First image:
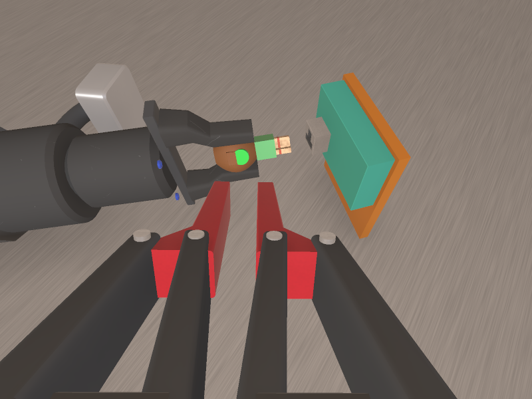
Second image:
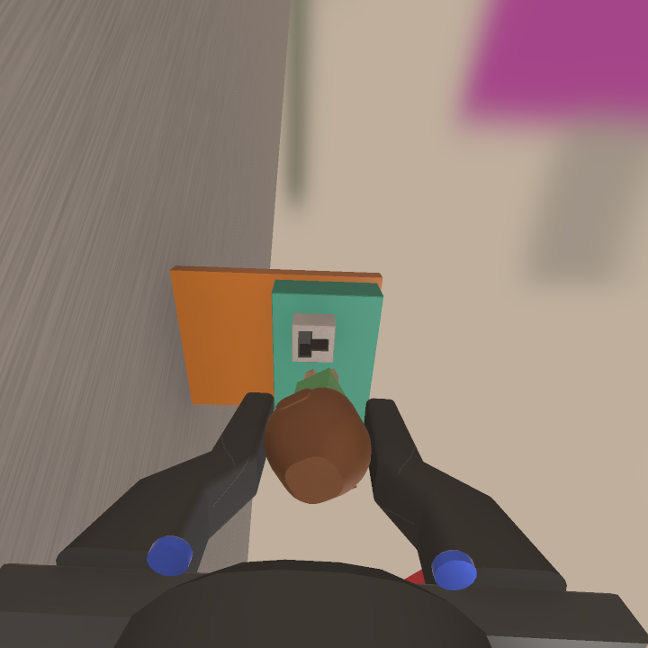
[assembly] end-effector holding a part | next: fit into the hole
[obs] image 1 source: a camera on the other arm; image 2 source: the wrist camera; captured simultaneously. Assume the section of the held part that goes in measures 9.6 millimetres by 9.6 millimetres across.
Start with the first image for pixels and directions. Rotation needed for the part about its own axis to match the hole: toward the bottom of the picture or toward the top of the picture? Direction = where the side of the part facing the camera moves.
down
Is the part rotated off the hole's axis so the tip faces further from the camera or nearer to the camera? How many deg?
nearer, 10°
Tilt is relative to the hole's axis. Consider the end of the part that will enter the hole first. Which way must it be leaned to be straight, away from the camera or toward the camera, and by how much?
Away from the camera, 10°
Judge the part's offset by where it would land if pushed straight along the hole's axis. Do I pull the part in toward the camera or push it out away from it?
Push it out away from the camera, 6 mm.
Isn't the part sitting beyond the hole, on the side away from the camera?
No
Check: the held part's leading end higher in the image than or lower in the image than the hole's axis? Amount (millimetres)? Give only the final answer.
lower, 1 mm
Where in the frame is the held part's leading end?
(289, 142)
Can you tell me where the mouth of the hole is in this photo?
(309, 137)
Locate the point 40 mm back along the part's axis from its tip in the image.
(228, 152)
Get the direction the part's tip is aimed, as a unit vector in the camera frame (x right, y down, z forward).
[0.99, -0.15, -0.02]
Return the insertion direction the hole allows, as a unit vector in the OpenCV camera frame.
[0.96, -0.23, 0.14]
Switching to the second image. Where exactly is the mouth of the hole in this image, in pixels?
(313, 344)
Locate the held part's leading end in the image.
(324, 377)
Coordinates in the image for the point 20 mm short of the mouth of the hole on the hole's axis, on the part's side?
(313, 375)
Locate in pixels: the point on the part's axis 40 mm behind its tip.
(316, 454)
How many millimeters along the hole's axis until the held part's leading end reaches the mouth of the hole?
15 mm
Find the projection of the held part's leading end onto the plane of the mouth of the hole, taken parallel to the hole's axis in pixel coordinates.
(322, 354)
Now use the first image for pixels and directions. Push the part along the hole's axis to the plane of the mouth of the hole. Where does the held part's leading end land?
(311, 138)
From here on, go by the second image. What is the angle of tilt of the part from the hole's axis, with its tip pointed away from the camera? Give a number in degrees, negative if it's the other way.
9
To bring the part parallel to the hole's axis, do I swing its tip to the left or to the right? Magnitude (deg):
left, 4°
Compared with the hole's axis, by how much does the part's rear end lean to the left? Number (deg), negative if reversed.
4
